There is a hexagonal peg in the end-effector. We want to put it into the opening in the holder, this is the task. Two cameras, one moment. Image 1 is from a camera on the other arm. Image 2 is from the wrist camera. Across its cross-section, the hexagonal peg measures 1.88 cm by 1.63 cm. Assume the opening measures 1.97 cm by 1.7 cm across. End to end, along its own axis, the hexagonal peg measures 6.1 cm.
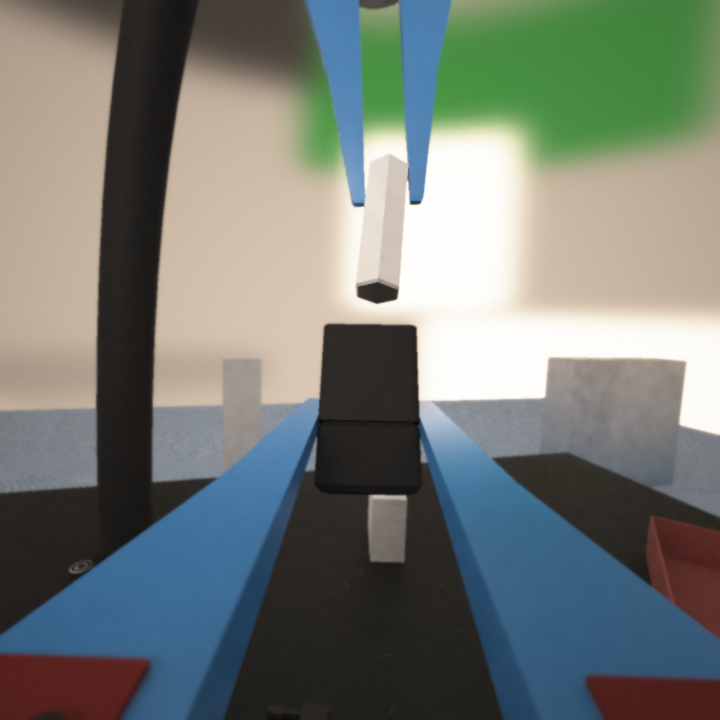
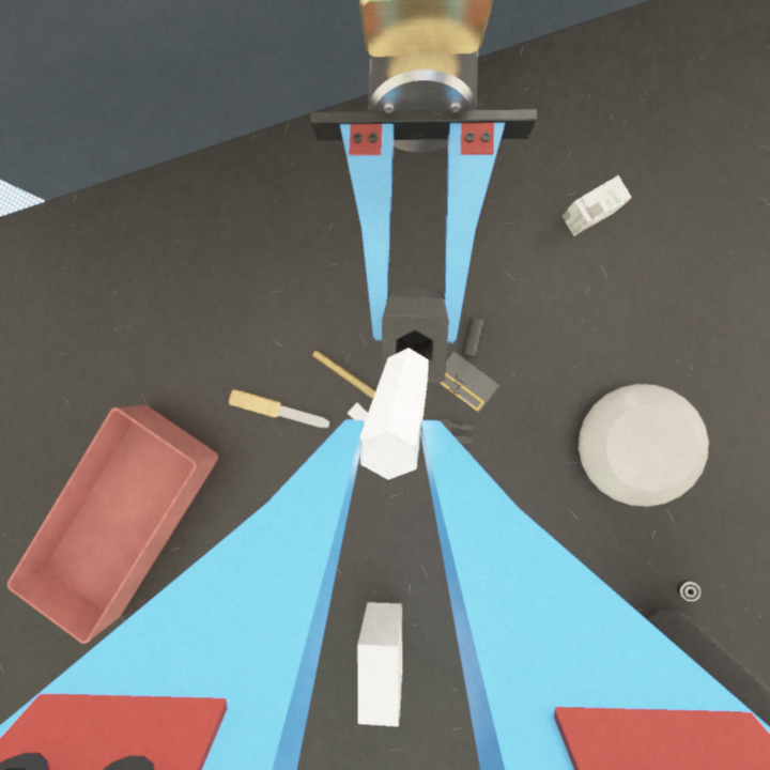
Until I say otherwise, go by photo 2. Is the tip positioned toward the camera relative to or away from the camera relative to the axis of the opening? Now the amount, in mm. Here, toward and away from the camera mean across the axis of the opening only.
away, 0.1 mm
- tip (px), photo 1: (377, 293)
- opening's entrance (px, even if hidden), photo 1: (370, 343)
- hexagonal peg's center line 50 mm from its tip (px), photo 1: (386, 189)
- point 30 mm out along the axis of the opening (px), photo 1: (371, 271)
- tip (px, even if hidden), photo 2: (408, 368)
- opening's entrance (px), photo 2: (414, 350)
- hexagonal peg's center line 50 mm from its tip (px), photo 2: (392, 434)
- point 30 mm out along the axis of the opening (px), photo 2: (413, 379)
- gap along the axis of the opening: 20.4 mm
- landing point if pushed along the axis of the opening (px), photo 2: (409, 350)
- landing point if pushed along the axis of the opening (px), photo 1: (376, 343)
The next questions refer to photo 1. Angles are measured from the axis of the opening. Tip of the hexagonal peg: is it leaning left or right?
Left.
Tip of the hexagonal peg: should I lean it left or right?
Right.
